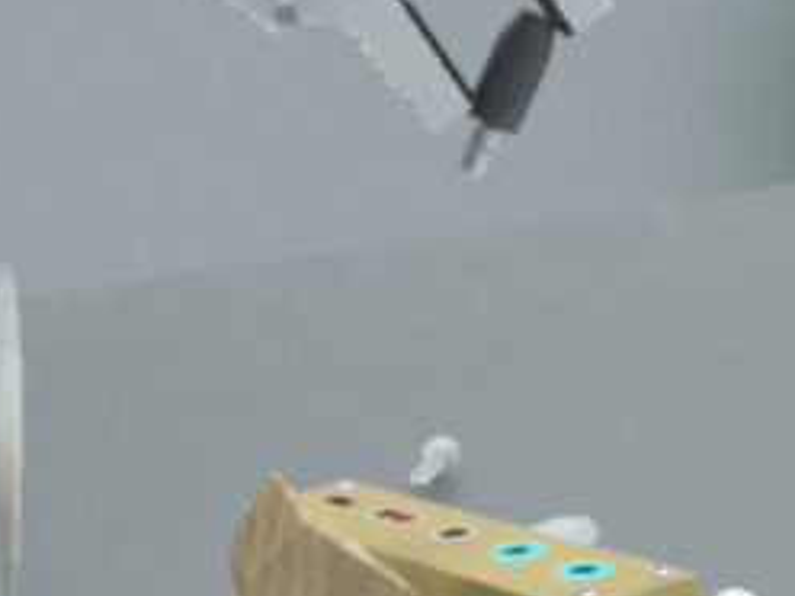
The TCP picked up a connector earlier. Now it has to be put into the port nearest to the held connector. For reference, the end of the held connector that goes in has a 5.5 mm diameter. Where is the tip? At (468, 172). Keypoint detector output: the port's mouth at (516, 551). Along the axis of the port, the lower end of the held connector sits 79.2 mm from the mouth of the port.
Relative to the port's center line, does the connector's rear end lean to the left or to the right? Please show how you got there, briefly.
Tip at (468, 172)
30 mm back along its center line: (528, 37)
If it were straight, that would be at (450, 26)
The difference has a component of 76.0 px to the right
At about 4.96 px/mm, that's 76.0 / 4.96 = 15.3 mm
Its rear end leans asin(15.3 / 30) = 31° that way, so its tip points to the left
Answer: right
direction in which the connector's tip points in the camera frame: [-0.39, 0.91, 0.12]
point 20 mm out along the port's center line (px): (504, 456)
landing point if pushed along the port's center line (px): (515, 549)
